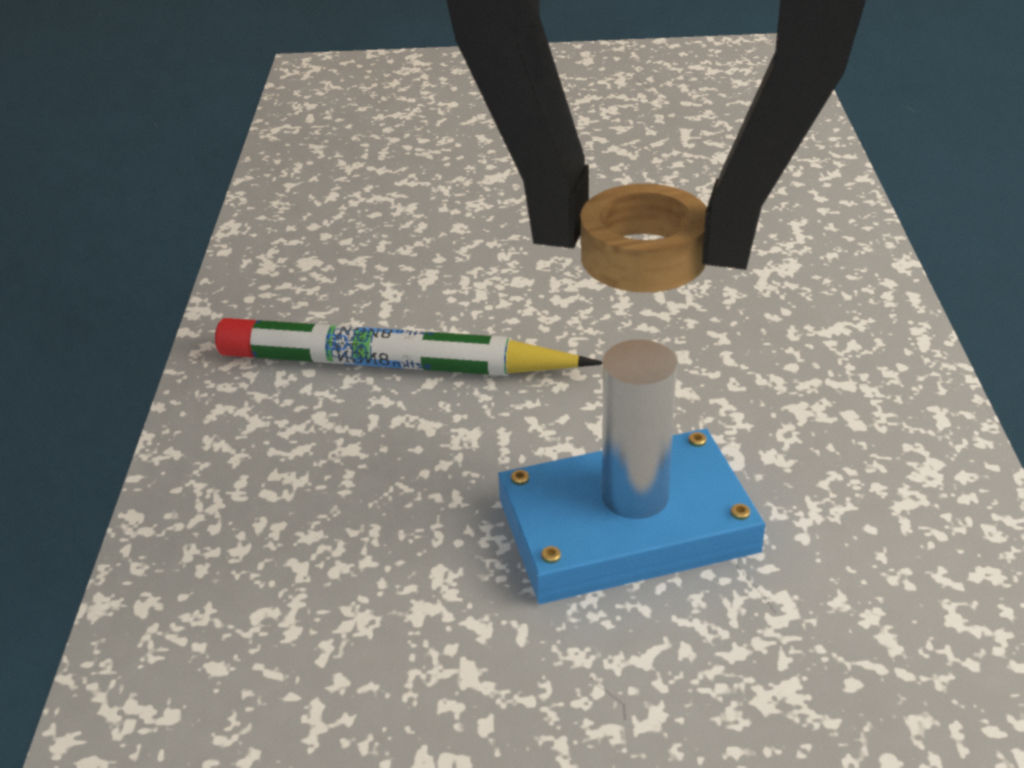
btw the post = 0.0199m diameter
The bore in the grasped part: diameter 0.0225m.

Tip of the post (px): (639, 361)
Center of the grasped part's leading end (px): (643, 257)
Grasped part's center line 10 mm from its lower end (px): (644, 223)
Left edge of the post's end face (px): (602, 360)
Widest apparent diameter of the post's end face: 74 px
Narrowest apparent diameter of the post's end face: 45 px
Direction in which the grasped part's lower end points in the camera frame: [0.04, 0.78, 0.63]
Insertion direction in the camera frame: [0.04, 0.78, 0.63]
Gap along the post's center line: 32.6 mm
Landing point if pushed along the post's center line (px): (640, 359)
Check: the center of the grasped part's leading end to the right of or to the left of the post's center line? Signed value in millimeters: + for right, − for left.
0.1
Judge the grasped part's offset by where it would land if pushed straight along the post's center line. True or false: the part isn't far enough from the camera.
False
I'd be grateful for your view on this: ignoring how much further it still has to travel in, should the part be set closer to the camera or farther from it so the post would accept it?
closer
